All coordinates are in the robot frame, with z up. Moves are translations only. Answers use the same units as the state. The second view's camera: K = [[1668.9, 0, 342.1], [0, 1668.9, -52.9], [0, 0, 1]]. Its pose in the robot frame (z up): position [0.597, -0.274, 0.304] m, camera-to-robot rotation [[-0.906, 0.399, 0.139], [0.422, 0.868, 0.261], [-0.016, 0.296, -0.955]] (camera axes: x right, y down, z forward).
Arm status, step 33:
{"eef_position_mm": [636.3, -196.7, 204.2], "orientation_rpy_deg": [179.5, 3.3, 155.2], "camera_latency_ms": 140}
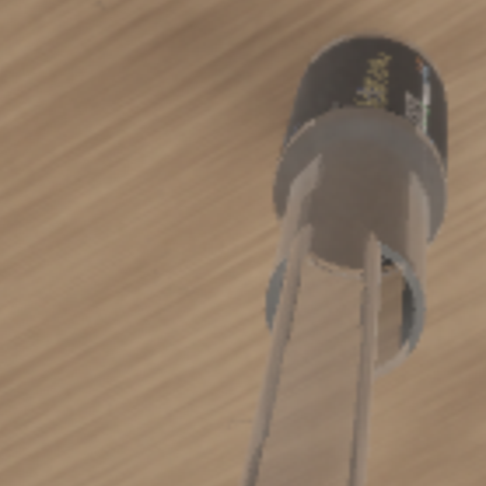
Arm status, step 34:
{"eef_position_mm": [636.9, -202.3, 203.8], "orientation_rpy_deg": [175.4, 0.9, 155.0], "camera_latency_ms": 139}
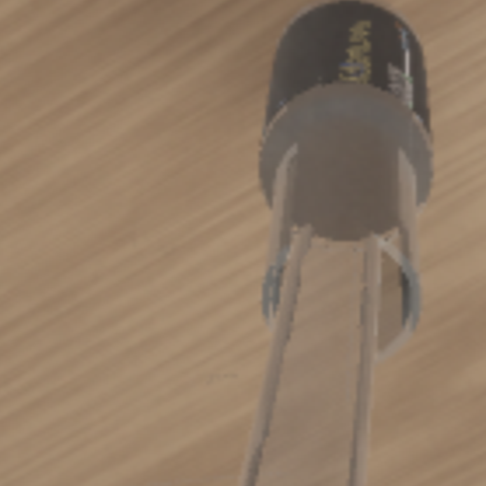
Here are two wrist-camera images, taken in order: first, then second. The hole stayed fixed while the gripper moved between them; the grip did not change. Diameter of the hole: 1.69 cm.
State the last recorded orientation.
[175.4, 0.9, 155.0]

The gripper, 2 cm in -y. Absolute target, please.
[636.9, -222.3, 203.8]

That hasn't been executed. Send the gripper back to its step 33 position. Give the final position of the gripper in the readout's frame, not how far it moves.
[636.3, -196.7, 204.2]
